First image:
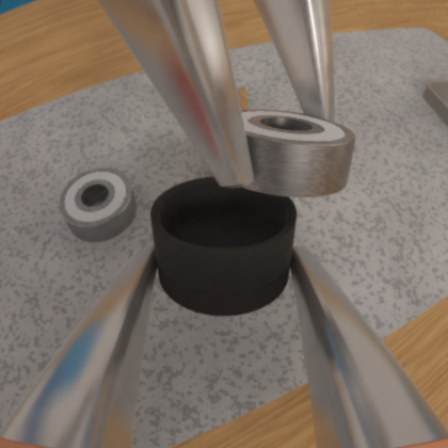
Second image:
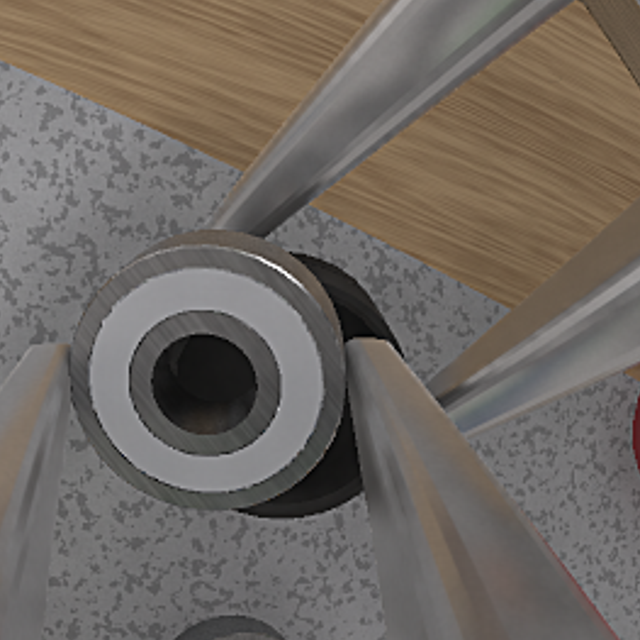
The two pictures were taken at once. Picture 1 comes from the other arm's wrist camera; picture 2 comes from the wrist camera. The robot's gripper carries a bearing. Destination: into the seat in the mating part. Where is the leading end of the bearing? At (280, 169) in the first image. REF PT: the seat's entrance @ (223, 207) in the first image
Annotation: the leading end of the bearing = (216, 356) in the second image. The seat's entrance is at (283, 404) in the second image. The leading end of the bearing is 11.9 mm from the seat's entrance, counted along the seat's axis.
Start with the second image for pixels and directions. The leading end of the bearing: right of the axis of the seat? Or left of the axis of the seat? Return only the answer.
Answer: Left

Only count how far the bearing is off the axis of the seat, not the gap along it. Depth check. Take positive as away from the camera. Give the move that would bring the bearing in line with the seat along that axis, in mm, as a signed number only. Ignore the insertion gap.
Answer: +12

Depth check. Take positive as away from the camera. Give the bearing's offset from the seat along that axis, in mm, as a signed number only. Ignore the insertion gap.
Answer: -12

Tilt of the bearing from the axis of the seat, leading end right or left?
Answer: Right

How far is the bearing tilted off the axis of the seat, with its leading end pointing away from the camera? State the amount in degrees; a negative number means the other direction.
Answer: 0
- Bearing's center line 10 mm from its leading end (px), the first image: (285, 134)
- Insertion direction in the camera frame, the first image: [0.00, 0.81, 0.59]
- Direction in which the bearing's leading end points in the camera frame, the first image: [-0.05, 0.85, 0.53]
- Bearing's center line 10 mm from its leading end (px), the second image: (206, 378)
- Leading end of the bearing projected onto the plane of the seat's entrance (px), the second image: (219, 334)
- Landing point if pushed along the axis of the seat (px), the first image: (277, 206)
